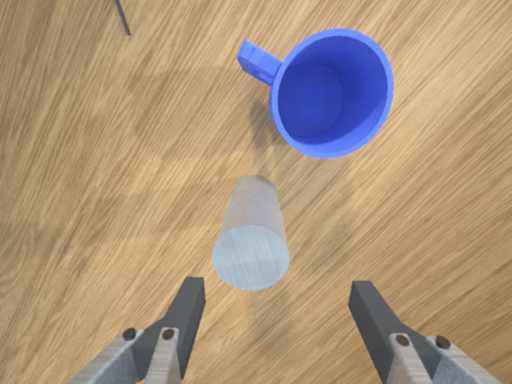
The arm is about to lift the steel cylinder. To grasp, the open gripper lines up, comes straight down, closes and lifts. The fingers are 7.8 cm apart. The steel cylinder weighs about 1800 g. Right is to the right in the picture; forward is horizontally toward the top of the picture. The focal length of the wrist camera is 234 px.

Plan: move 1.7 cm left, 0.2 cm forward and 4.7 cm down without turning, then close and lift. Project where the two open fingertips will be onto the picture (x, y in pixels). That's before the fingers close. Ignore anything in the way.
(195, 240) and (303, 242)

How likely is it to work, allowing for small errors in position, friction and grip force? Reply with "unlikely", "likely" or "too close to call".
too close to call

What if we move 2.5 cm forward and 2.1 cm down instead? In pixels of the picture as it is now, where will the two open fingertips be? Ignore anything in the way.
(209, 230) and (343, 232)

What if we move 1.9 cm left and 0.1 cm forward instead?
(170, 288) and (315, 291)

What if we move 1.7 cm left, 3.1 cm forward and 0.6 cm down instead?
(170, 234) and (320, 236)

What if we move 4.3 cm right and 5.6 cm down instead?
(277, 237) and (380, 239)
